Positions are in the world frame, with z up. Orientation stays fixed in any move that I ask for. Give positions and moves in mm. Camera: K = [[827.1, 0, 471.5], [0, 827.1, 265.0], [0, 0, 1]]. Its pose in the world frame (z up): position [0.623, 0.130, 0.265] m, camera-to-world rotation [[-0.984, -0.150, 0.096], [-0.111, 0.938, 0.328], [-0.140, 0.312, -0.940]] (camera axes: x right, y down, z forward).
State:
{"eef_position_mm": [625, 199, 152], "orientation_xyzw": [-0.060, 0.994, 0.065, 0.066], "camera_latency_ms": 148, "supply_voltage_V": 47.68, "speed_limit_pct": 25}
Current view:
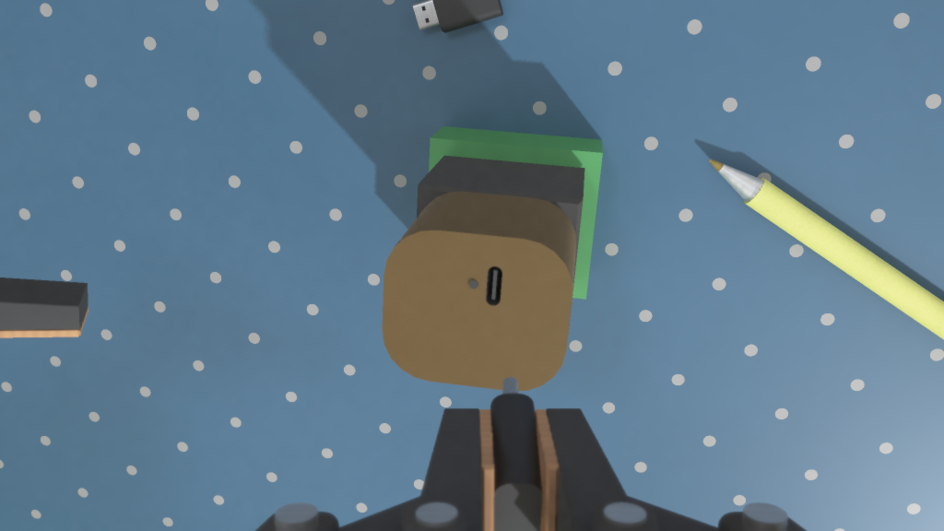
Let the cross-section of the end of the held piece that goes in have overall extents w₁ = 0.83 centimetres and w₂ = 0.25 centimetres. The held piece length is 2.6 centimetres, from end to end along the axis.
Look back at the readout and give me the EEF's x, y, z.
[625, 199, 152]
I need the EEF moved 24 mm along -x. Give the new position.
[601, 199, 152]
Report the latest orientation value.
[-0.060, 0.994, 0.065, 0.066]
